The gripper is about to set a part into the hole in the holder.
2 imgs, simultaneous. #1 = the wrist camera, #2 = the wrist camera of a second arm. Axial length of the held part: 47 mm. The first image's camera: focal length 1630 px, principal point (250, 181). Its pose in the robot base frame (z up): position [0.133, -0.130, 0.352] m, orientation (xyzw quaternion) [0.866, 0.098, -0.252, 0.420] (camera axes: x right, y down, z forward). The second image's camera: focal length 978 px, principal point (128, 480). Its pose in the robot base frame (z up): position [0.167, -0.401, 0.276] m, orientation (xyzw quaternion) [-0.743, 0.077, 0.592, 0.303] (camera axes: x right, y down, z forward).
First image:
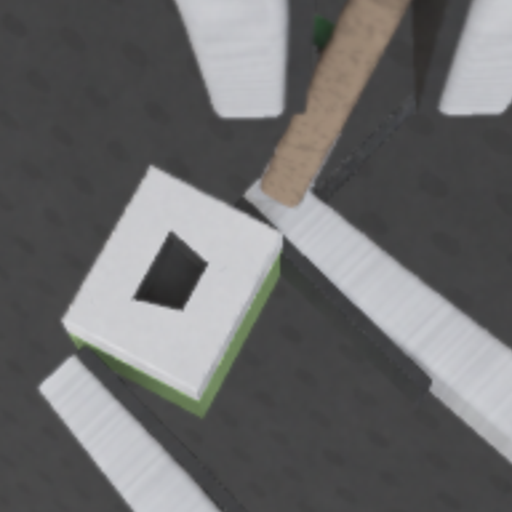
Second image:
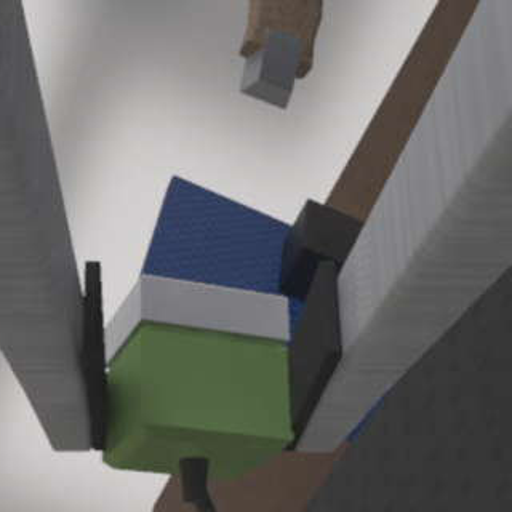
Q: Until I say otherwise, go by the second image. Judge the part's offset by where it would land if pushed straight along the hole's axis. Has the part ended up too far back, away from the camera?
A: No
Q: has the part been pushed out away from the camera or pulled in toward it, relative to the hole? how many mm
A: pulled in toward the camera, 6.5 mm
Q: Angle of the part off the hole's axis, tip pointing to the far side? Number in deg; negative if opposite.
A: 1
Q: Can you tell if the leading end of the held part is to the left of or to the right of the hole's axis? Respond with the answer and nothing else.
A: right
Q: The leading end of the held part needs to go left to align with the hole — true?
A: yes
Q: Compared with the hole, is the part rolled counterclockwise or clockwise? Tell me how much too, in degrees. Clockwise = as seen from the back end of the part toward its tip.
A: 0°
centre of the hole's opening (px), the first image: (173, 275)
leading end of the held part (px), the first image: (289, 178)
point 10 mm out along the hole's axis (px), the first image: (169, 256)
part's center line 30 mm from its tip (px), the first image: (354, 50)
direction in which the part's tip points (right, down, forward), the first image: [-0.17, 0.38, 0.91]
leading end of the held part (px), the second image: (268, 93)
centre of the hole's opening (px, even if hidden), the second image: (192, 312)
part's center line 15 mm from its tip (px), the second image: (285, 11)
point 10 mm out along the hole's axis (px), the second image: (191, 253)
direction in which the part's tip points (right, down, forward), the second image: [-0.21, 0.95, -0.22]
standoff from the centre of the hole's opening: 33.6 mm
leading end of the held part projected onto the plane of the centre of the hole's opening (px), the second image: (276, 289)
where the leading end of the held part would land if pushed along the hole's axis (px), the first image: (284, 255)
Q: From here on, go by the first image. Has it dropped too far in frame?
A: No
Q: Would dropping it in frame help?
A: Yes
